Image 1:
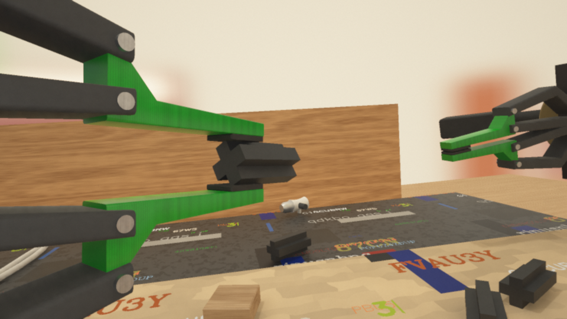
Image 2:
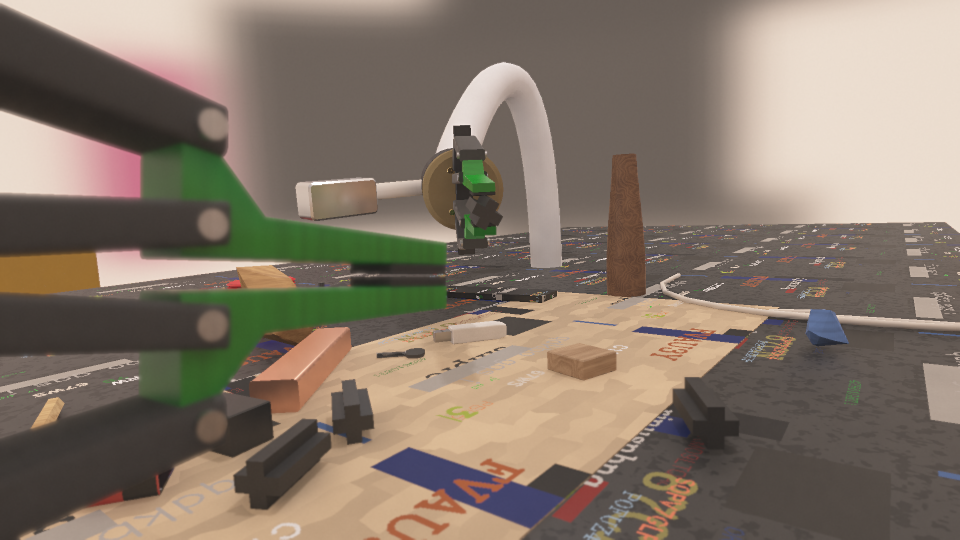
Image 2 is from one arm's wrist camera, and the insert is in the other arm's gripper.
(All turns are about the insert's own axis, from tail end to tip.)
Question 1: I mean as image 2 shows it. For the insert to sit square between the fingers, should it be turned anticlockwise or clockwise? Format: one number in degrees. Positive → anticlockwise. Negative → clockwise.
30

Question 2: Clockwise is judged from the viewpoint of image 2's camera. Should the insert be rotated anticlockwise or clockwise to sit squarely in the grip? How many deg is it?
30° anticlockwise

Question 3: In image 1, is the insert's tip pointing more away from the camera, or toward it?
Away
